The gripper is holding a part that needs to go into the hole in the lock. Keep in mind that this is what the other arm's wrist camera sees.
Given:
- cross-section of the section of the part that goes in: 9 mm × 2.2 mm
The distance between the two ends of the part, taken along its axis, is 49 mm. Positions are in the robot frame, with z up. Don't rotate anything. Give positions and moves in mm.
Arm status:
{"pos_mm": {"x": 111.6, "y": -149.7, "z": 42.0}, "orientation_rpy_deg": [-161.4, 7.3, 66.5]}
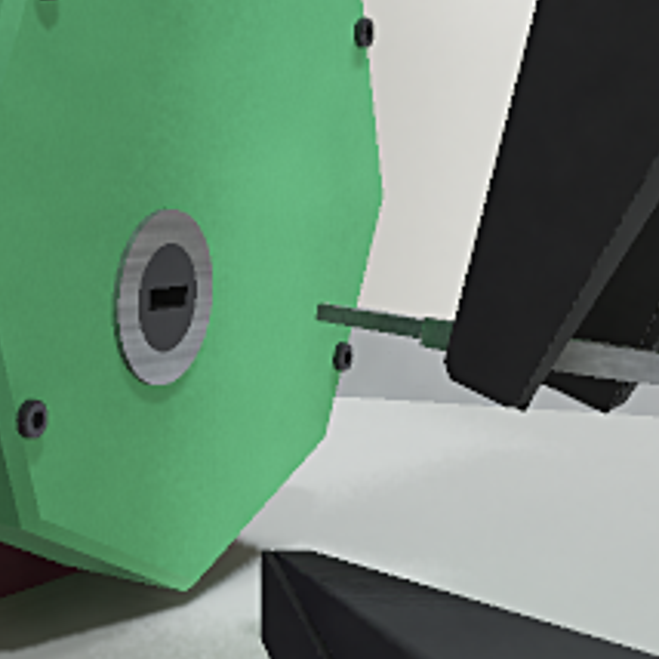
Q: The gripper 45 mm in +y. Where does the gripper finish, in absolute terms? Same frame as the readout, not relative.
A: {"x": 111.6, "y": -104.7, "z": 42.0}
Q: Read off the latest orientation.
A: [-161.4, 7.3, 66.5]
